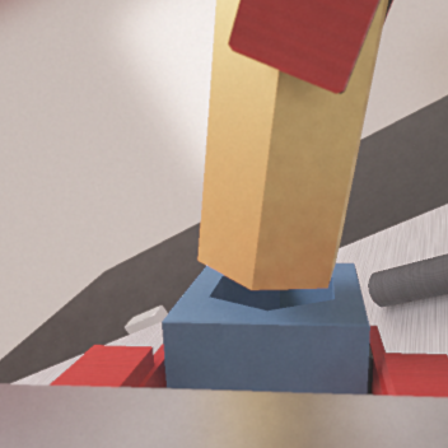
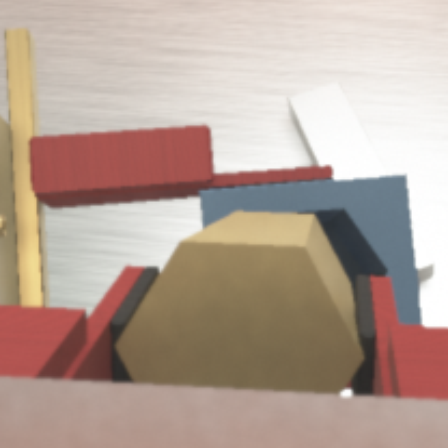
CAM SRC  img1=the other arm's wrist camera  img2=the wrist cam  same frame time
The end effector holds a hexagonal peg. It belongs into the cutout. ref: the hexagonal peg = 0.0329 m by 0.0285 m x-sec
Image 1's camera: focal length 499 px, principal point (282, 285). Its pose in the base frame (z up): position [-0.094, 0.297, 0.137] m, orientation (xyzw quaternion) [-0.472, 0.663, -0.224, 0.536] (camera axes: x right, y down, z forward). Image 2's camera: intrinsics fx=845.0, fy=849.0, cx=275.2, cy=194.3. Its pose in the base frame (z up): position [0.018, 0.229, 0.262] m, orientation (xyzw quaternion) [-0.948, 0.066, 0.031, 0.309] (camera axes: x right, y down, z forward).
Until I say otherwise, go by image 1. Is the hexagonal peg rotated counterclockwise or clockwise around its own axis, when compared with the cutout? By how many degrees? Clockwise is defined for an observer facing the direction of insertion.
clockwise, 7°

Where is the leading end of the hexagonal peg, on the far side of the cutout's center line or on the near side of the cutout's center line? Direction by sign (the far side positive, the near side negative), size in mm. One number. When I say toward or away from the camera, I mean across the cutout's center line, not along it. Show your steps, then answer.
Tip at (270, 260), cutout at (274, 286)
Gap along the axis ≈ 9.4 mm
Pushed straight in, it lands at (271, 299)
Its miss has a component of 12.6 px to the near side
Scale that way ≈ 1.33 px/mm
Offset = 12.6 / 1.33 = 9.5 mm
Final answer: -9.5

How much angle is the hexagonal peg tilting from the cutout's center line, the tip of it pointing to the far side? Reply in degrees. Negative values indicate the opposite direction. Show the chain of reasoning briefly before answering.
If it were straight, the hexagonal peg would be seen about 75° from end-on
It's seen about 67° from end-on
Its back end leans 75 - 67 = 8° to the near side, so its tip points to the far side
Final answer: 8

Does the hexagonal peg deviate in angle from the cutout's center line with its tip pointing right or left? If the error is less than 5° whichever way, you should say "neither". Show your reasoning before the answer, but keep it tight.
Tip at (270, 260)
30 mm back along its center line: (289, 123)
If it were straight, that would be at (268, 120)
The difference has a component of 20.5 px right
At about 4.9 px/mm, that's 20.5 / 4.9 = 4.2 mm
Its back end leans asin(4.2 / 30) = 8° that way, so its tip points left
Final answer: left

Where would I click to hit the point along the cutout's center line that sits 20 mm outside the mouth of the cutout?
(273, 206)

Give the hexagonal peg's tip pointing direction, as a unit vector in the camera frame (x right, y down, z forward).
[-0.14, 0.89, 0.43]

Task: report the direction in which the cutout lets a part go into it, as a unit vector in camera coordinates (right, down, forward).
[0.01, 0.95, 0.31]

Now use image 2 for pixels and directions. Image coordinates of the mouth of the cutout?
(313, 277)

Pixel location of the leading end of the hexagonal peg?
(272, 280)

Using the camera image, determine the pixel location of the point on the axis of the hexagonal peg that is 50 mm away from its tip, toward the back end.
(251, 325)

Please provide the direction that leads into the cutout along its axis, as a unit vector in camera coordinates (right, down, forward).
[-0.05, 0.13, 0.99]

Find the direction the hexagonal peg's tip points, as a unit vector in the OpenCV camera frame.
[0.06, -0.04, 1.00]

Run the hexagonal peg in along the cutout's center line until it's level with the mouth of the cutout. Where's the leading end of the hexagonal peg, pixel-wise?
(270, 281)
